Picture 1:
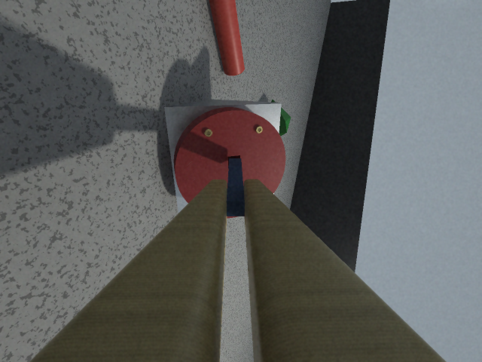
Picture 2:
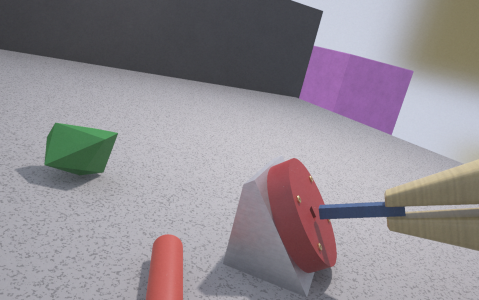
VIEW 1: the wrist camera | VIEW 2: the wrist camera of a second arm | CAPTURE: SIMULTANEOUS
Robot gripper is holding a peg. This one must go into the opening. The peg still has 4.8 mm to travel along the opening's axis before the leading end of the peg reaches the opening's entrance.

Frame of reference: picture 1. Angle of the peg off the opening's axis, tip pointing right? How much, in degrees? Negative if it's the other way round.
17
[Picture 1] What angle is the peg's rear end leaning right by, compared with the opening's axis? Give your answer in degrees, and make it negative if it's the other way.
-17
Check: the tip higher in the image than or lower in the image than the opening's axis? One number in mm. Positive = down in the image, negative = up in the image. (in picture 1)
-0.4
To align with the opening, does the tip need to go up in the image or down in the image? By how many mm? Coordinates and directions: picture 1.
down, 0.4 mm
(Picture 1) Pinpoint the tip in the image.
[235, 163]
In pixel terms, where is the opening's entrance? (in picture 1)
[234, 161]
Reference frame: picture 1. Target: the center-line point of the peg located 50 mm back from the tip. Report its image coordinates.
[235, 205]
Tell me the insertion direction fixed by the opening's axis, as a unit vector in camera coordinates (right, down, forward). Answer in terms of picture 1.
[-0.31, -0.41, 0.86]
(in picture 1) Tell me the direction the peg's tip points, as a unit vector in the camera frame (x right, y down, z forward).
[-0.03, -0.43, 0.90]
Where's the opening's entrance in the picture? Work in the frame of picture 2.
[312, 213]
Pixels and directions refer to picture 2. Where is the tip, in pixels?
[319, 212]
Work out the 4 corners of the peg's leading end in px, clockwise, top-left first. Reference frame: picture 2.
[319, 204], [321, 215], [319, 219], [318, 208]
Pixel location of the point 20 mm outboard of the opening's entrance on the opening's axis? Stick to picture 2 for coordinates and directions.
[341, 203]
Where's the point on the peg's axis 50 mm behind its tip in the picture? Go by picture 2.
[399, 208]
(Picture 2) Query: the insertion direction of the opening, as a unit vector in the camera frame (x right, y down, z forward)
[-0.86, 0.37, 0.35]
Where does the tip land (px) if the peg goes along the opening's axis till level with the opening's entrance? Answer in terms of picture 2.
[313, 214]
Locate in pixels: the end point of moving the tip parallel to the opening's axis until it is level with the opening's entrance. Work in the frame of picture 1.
[233, 161]
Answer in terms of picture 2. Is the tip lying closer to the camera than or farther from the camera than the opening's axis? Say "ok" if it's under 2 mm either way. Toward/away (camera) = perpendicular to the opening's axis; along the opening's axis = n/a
ok
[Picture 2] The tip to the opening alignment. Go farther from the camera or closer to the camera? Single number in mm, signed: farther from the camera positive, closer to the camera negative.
0.2
